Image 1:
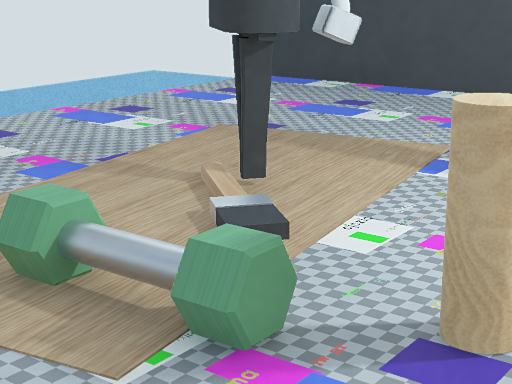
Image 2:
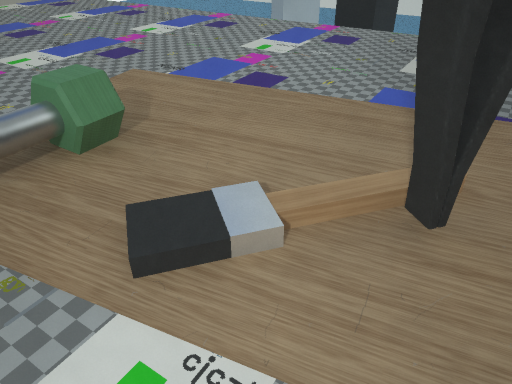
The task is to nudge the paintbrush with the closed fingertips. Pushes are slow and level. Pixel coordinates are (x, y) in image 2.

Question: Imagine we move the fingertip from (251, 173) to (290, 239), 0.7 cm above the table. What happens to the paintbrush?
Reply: It slides, and turns counterclockwise by about 25° (seen from above).
